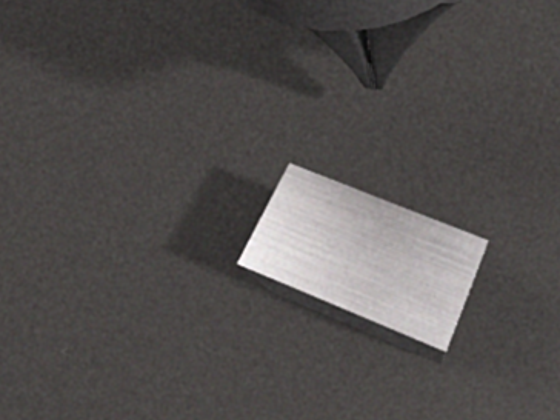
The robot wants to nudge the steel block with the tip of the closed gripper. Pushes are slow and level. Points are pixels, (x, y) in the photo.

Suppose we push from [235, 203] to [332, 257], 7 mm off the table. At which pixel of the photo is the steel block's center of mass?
[369, 269]

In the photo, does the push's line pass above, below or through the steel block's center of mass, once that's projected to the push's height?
Through it

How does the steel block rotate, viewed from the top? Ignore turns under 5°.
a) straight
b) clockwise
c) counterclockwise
a
